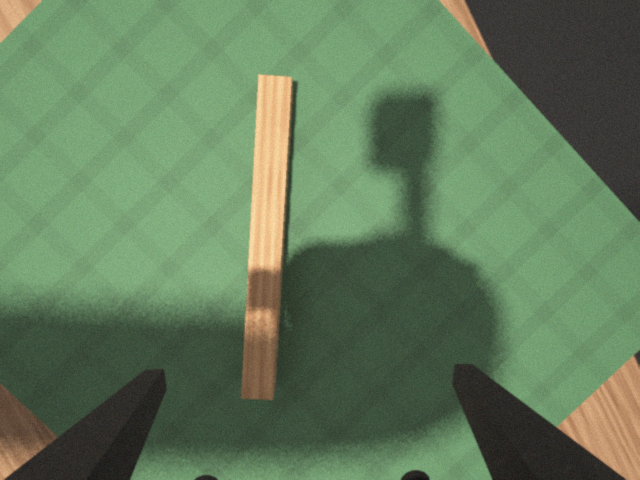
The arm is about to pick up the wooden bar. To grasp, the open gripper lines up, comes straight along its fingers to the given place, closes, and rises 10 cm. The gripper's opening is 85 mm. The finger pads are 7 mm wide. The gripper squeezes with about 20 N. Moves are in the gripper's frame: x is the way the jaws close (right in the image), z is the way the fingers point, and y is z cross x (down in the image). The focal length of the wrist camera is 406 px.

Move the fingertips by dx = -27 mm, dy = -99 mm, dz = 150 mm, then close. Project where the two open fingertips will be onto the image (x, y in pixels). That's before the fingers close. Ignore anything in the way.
[185, 61] and [335, 62]

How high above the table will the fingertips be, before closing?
30 mm

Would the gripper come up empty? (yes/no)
yes

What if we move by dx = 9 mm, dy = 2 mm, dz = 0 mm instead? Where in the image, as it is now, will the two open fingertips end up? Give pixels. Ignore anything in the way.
[196, 384] and [481, 379]

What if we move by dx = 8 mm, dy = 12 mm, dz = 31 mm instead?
[217, 352] and [441, 348]
